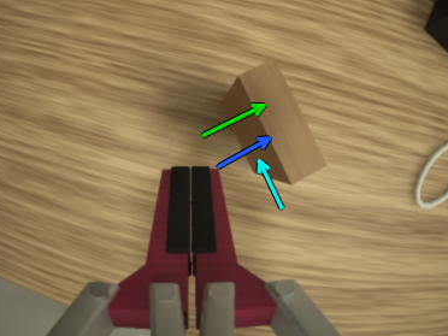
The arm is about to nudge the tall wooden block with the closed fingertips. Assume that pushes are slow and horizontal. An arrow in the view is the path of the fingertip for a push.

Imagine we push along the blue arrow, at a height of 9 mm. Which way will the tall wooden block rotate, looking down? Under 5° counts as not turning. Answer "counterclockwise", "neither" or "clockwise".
counterclockwise

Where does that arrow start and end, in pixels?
From [218, 166] to [268, 138]
